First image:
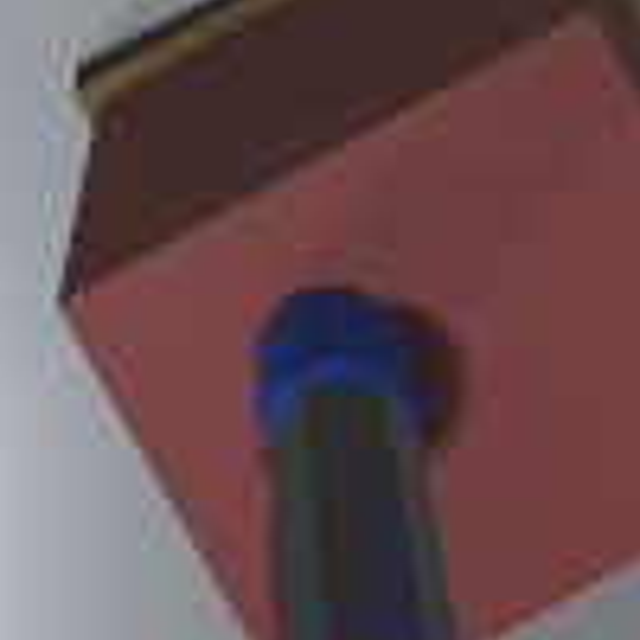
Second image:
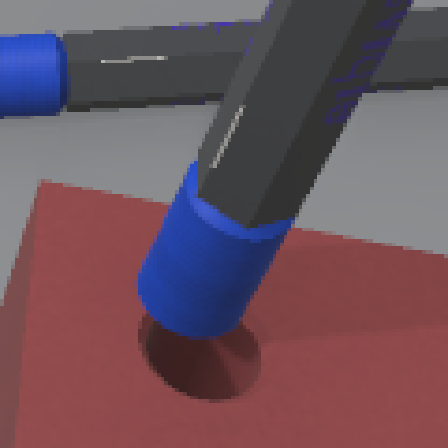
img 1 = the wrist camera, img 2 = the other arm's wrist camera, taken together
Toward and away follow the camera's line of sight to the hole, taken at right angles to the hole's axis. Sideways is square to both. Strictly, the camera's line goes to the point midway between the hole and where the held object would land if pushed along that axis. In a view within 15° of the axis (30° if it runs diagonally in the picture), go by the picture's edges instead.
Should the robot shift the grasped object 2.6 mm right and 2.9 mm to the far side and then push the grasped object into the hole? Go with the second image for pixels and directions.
Not yet. That move goes the wrong way. Tilt the grasped object's rear end 3° left, pivoting on its leading end. Move the grasped object 2.6 mm right and 2.9 mm to the near side. Then guide it straight in.
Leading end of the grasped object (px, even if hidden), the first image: [328, 351]
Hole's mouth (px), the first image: [387, 389]
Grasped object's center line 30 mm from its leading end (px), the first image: [359, 584]
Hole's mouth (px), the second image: [206, 345]
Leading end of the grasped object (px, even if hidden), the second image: [186, 301]
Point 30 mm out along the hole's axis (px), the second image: [326, 69]
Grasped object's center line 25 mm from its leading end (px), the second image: [301, 76]
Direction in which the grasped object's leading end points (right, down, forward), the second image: [-0.19, 0.59, 0.79]
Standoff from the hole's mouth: 0.3 mm
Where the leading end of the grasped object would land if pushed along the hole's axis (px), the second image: [185, 304]
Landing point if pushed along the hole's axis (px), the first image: [328, 349]

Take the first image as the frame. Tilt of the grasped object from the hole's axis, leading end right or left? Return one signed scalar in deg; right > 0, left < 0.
-3

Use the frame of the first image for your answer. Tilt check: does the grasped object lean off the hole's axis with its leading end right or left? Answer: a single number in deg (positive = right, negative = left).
-3

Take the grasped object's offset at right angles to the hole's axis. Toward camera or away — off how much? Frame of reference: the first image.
2.3 mm toward the camera.

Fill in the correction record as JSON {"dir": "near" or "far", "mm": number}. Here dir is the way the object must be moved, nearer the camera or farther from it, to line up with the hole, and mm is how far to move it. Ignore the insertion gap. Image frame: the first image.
{"dir": "far", "mm": 2.3}
